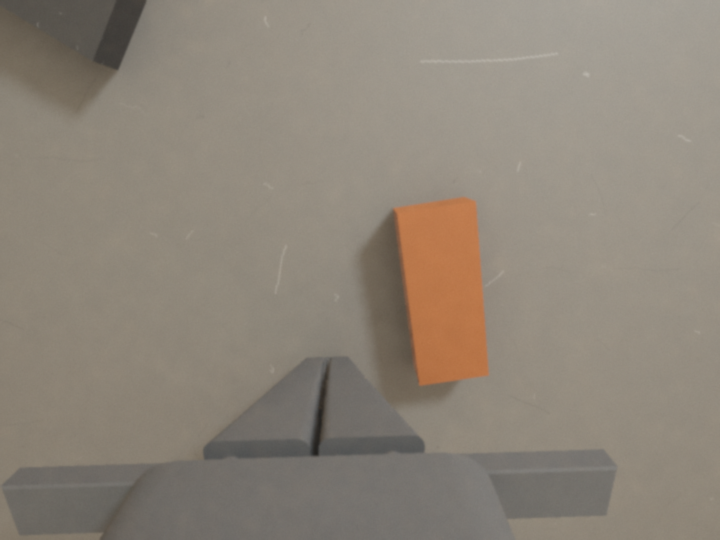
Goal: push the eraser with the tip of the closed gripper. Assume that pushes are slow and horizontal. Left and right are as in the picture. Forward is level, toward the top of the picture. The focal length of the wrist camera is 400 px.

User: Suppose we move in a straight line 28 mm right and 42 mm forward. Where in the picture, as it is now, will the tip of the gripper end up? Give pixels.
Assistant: (413, 249)

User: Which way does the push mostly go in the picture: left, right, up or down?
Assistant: up

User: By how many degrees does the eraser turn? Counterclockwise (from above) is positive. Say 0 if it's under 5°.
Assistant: -21
